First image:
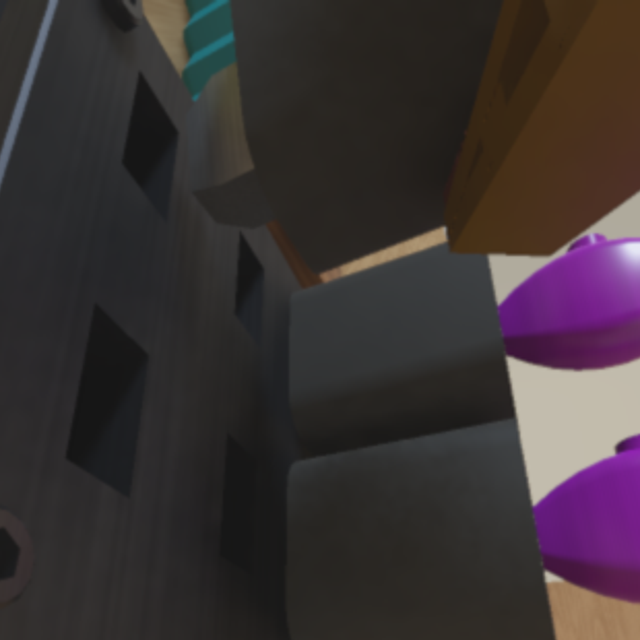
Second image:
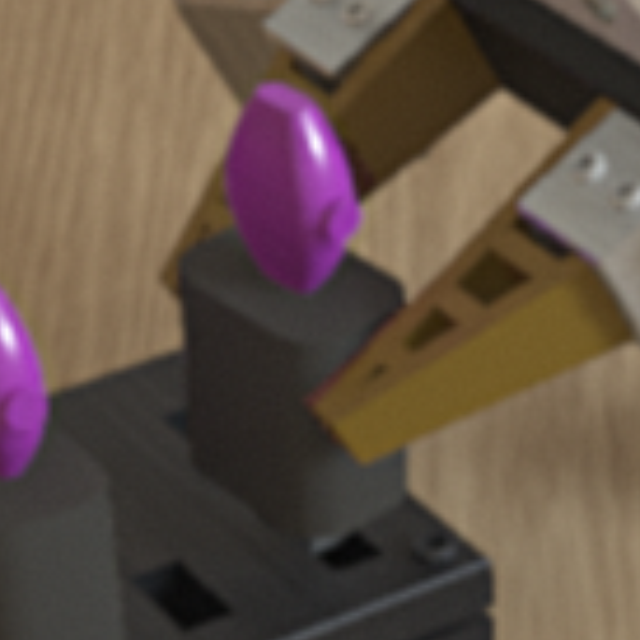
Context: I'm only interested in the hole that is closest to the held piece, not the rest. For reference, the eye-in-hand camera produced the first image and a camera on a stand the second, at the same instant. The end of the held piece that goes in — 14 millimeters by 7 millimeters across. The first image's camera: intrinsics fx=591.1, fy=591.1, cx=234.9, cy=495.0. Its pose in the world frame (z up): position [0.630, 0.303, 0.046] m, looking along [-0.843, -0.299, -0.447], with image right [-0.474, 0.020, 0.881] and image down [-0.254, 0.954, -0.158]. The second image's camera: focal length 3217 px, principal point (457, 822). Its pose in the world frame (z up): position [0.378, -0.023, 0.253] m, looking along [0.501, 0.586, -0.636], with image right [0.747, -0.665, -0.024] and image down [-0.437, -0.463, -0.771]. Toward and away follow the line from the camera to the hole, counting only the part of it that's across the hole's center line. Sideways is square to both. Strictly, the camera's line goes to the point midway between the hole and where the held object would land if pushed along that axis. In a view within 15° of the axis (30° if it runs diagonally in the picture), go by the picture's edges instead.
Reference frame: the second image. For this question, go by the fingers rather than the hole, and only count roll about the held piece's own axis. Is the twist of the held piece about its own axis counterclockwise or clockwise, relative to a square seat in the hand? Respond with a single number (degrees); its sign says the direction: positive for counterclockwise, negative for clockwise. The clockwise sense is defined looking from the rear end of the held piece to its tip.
+10

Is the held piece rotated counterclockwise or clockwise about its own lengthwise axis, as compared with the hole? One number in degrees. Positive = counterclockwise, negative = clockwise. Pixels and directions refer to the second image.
+10

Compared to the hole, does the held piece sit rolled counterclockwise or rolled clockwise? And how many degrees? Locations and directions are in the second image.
10 deg counterclockwise

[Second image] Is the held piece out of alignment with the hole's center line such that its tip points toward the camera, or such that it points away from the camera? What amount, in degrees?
2 deg away

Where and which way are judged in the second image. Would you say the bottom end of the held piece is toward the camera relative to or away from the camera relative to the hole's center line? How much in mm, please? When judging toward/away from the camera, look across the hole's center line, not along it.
2.2 mm toward

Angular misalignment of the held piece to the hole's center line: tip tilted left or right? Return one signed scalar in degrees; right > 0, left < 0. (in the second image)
-1

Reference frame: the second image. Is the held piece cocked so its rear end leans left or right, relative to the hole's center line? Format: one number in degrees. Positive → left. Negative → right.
-1
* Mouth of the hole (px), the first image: (153, 146)
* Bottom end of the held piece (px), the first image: (201, 170)
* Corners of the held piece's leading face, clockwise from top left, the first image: (185, 115), (209, 150), (216, 223), (191, 191)
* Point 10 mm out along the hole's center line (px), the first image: (238, 102)
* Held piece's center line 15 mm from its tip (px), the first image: (334, 102)
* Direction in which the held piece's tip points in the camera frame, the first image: [-0.88, 0.20, 0.43]
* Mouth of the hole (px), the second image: (331, 537)
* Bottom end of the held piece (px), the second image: (300, 529)
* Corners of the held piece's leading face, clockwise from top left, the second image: (259, 520), (289, 504), (341, 538), (311, 554)
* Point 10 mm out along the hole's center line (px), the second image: (327, 472)
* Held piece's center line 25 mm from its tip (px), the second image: (294, 366)
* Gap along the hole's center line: 3.1 mm
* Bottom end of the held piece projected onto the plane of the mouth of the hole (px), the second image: (301, 549)
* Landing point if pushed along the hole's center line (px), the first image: (177, 181)

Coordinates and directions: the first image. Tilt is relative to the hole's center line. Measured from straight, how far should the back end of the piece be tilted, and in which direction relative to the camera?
2°, toward the camera
